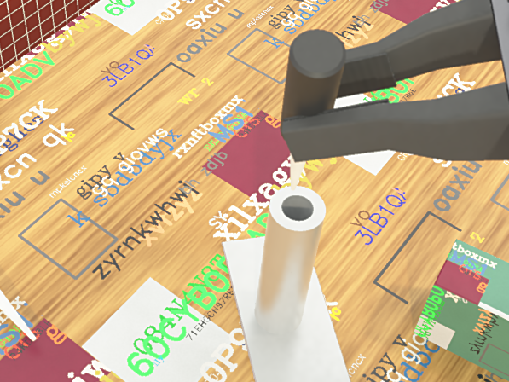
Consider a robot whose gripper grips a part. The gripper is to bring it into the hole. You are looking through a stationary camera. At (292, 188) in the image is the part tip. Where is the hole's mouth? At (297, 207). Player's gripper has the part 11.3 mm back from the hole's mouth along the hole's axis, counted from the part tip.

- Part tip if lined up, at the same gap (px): (300, 189)
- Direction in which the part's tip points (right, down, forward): [0.05, 0.43, 0.90]

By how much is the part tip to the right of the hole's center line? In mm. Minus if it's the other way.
-2.9

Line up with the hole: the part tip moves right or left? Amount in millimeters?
Right, 2.9 mm

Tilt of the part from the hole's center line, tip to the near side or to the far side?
Far side
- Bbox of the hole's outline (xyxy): [281, 195, 313, 221]
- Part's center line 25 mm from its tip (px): (297, 160)
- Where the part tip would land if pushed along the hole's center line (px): (289, 207)
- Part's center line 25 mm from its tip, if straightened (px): (300, 143)
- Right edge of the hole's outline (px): (313, 210)
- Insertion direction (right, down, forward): [-0.01, 0.67, 0.74]
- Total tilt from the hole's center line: 17 degrees
